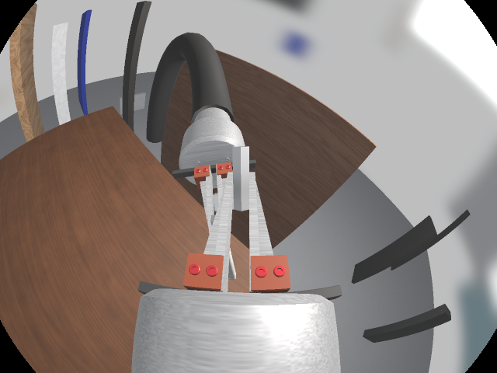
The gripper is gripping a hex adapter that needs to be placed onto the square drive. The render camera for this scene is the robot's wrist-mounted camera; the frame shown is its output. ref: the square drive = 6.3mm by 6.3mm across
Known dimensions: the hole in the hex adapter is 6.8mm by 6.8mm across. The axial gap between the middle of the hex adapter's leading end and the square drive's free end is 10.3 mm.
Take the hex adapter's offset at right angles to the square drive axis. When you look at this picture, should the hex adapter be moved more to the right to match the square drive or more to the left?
left
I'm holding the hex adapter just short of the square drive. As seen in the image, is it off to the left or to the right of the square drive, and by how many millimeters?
To the right, 22.0 mm
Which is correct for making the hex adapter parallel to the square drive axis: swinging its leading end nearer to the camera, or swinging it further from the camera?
further
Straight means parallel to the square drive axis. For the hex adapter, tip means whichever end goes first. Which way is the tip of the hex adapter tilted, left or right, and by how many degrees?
Left, 6 degrees
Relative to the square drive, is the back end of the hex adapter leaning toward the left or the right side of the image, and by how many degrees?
Toward the right side, 6 degrees
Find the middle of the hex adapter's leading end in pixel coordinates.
(241, 208)
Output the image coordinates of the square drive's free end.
(214, 218)
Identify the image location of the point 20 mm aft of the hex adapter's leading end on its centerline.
(241, 182)
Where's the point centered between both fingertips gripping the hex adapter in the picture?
(241, 175)
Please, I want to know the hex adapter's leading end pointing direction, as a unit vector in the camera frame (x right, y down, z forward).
[0.00, 0.96, 0.26]
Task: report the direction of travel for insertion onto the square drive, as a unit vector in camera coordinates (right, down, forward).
[-0.01, 0.71, 0.71]
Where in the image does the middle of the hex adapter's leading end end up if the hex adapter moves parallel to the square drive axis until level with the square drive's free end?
(242, 215)
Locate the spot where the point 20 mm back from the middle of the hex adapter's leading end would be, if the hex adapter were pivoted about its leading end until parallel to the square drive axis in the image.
(240, 189)
